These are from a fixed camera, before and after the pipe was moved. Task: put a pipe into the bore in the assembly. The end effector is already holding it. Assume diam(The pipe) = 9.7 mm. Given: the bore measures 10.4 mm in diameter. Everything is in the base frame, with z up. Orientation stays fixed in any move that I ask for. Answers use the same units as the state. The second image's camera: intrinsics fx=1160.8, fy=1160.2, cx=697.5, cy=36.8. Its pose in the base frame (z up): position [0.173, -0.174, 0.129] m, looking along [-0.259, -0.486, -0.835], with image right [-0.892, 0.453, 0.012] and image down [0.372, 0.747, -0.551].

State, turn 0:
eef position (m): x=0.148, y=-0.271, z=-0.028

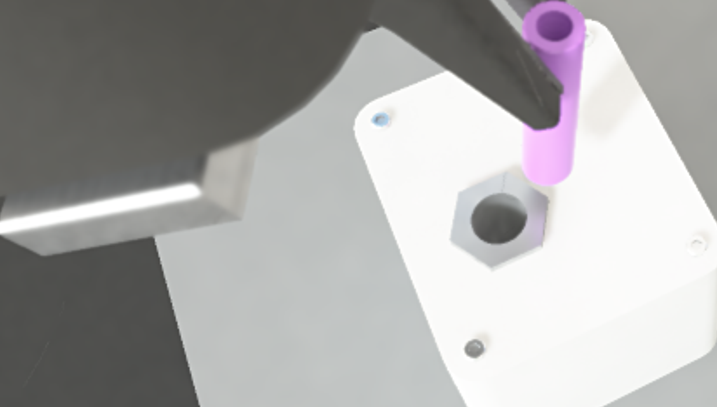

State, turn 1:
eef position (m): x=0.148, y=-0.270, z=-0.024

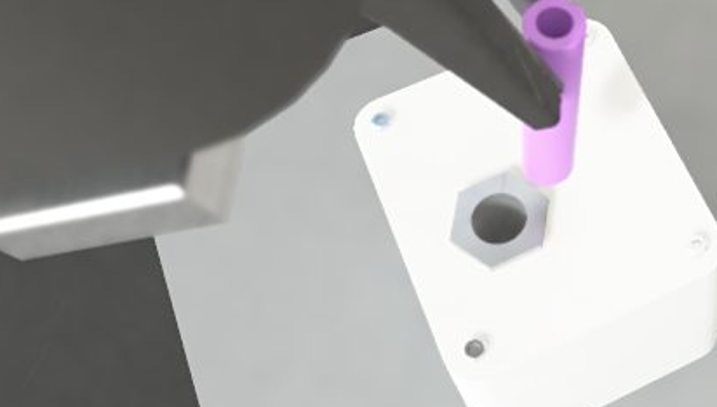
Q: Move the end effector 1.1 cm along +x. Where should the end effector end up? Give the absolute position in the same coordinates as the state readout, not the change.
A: x=0.159, y=-0.270, z=-0.024

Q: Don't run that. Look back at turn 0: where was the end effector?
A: x=0.148, y=-0.271, z=-0.028
